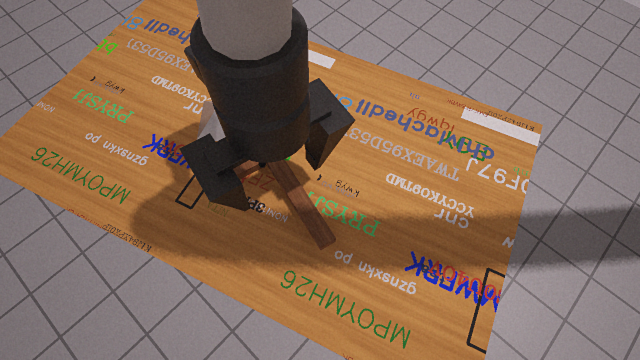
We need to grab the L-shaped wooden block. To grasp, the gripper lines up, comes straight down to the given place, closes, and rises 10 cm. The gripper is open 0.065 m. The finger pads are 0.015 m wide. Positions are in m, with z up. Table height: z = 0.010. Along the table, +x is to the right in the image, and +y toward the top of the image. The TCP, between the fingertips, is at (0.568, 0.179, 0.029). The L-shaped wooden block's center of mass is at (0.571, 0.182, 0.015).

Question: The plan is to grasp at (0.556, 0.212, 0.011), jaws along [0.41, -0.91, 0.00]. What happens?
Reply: A finger hits the L-shaped wooden block on the way in.
